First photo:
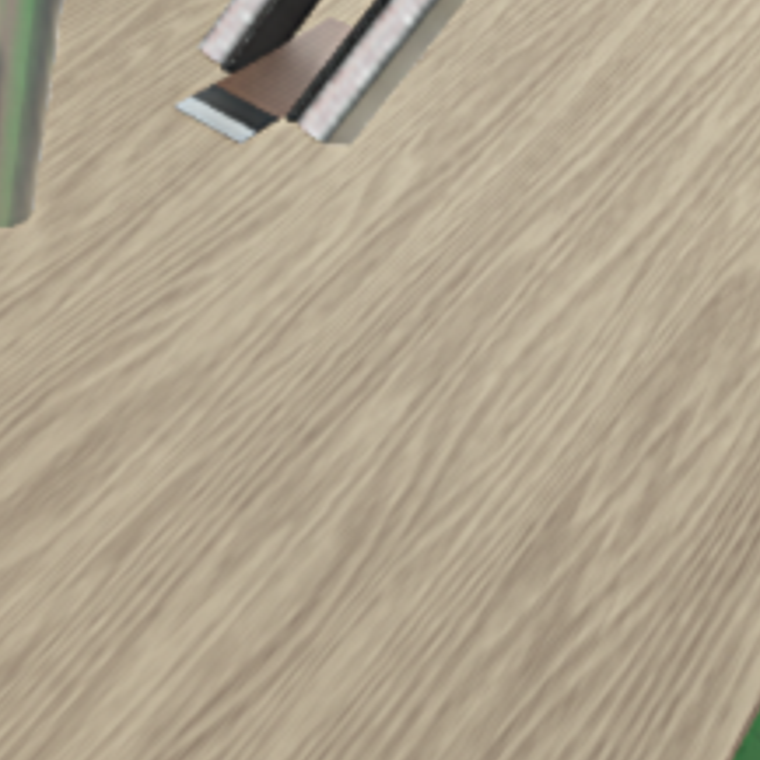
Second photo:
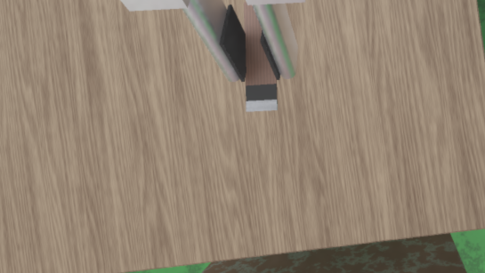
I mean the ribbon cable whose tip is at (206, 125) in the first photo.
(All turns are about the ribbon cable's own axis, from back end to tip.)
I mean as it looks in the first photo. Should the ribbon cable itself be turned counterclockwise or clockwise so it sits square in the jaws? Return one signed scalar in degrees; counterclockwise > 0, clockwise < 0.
-11
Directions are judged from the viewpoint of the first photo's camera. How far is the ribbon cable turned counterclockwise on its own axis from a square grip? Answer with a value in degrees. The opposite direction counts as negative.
11
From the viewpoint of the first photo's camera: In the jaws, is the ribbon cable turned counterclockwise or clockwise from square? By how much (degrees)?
counterclockwise, 11°
